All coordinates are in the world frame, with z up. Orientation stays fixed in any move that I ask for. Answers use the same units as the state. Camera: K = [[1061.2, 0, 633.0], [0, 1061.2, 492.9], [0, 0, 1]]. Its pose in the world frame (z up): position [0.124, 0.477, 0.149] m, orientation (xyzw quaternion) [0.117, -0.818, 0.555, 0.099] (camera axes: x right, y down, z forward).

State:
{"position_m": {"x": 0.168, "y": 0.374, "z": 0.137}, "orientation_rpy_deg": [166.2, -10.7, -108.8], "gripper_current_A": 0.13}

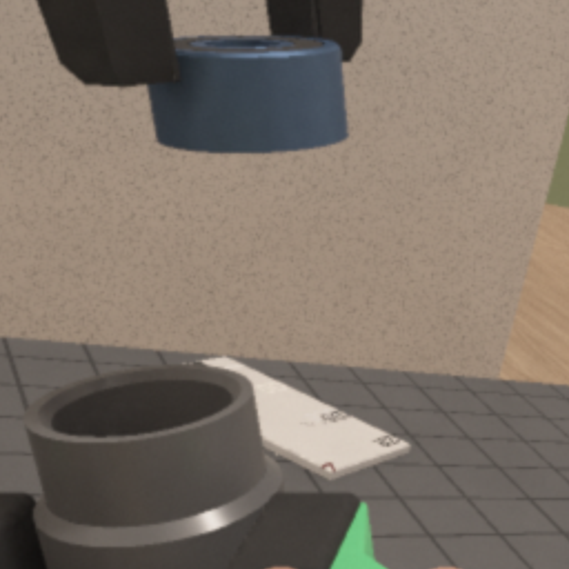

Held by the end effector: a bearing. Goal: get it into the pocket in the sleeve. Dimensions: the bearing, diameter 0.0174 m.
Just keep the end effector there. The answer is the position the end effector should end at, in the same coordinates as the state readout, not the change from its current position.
{"x": 0.168, "y": 0.374, "z": 0.137}

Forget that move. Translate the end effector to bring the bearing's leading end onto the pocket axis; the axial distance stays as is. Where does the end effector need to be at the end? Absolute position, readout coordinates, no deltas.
{"x": 0.183, "y": 0.377, "z": 0.132}
